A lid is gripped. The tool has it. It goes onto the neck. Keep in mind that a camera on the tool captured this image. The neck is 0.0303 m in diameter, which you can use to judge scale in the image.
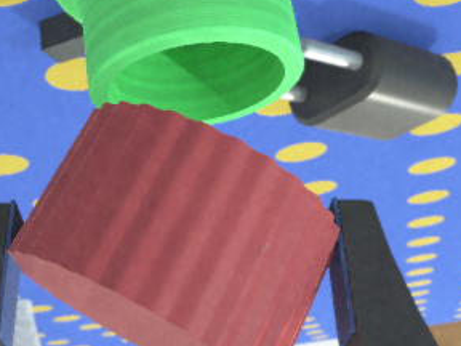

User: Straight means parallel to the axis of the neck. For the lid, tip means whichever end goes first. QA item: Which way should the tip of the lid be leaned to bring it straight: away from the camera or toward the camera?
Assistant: The tip should be leaned 4.2° toward the camera.
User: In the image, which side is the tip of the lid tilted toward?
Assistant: Right
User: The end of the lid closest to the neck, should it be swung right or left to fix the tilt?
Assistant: It should be swung left.
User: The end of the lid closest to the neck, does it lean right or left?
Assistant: It leans right.
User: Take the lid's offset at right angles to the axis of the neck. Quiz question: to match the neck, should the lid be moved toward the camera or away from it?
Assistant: Toward it
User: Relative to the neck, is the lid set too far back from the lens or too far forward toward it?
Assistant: Too far back from the lens, 2.1 mm.
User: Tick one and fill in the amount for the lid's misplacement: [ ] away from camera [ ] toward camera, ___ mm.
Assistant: Away from camera, 2.1 mm
